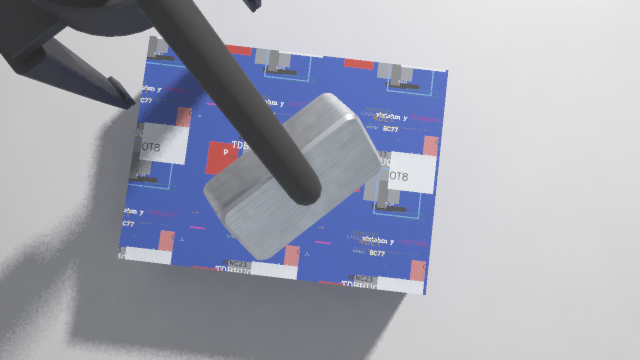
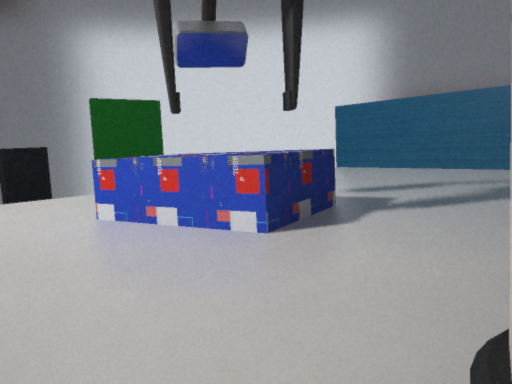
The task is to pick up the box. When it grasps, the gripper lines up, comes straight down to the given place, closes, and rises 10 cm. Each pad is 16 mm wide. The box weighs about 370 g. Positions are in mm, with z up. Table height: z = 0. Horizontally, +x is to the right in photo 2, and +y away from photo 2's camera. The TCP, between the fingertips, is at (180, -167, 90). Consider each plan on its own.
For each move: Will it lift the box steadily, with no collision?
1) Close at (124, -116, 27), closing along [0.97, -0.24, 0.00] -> No.
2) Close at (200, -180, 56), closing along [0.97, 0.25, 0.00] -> No.
